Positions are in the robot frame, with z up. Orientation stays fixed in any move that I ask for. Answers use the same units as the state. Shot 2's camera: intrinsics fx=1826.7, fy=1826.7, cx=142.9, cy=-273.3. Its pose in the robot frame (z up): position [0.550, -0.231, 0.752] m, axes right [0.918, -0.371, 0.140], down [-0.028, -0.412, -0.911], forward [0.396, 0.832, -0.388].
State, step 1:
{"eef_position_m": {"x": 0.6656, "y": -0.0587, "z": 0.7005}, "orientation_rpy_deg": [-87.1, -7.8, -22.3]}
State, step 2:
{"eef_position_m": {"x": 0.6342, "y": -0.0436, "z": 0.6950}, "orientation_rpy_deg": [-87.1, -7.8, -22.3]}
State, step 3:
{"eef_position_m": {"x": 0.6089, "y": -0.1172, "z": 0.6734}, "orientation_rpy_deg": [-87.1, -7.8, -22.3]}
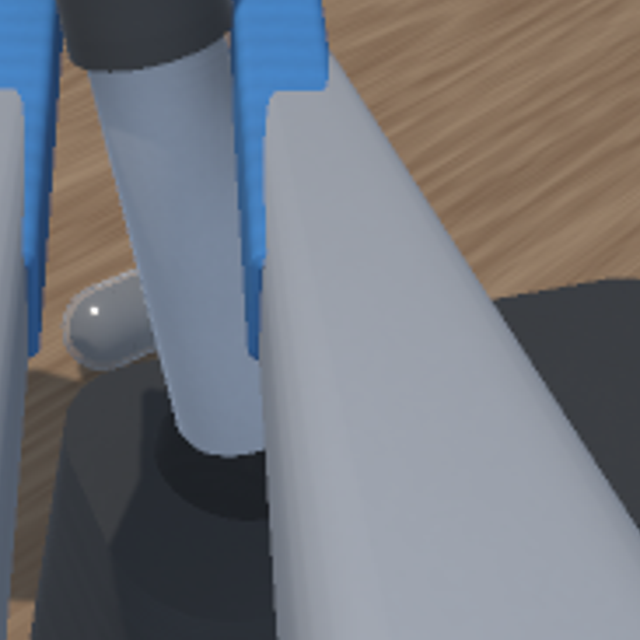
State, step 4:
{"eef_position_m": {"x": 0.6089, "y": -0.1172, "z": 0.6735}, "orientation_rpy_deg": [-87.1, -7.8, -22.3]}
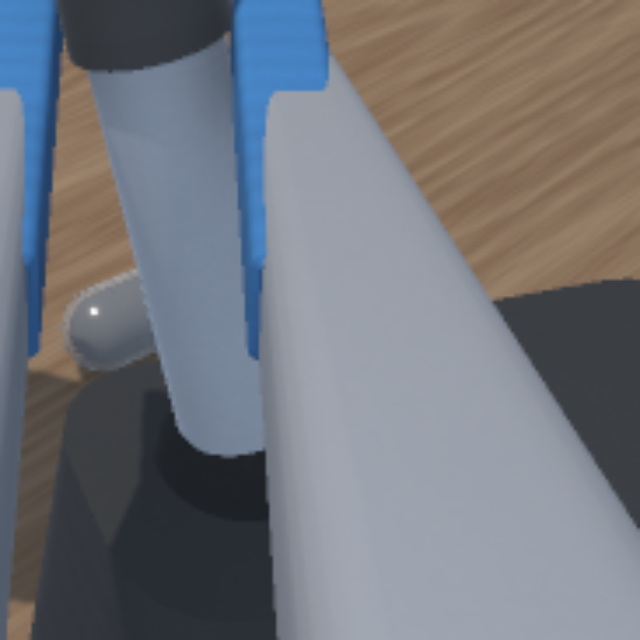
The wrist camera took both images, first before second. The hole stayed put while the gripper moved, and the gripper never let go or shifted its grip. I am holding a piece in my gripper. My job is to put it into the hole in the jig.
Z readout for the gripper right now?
0.6735 m
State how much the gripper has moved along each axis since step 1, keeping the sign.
{"x": -0.0567, "y": -0.0585, "z": -0.0270}
